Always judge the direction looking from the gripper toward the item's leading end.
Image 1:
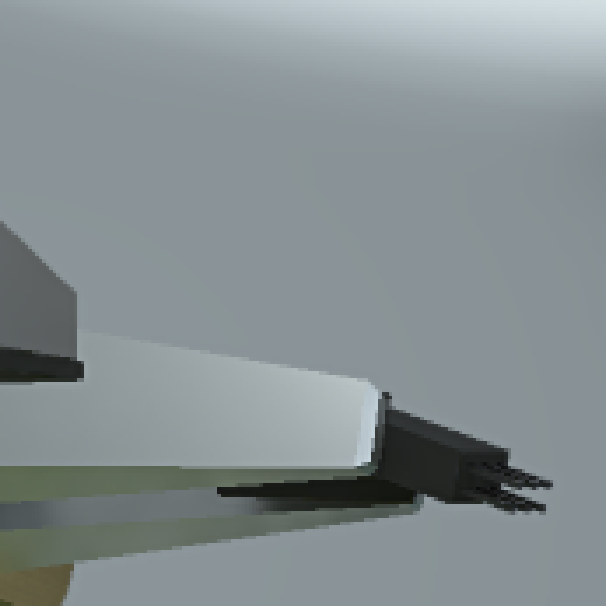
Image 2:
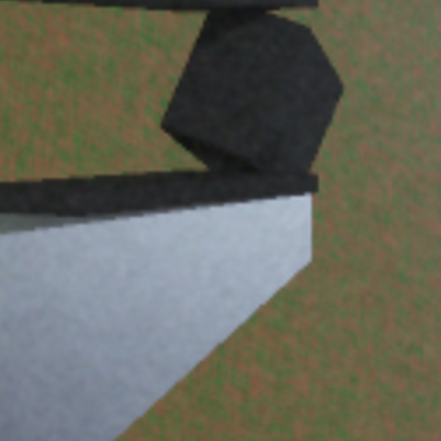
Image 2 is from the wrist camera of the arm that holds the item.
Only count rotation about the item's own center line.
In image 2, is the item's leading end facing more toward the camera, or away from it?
Away
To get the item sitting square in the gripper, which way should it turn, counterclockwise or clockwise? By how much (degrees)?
21 degrees counterclockwise
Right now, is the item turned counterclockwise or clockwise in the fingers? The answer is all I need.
Clockwise
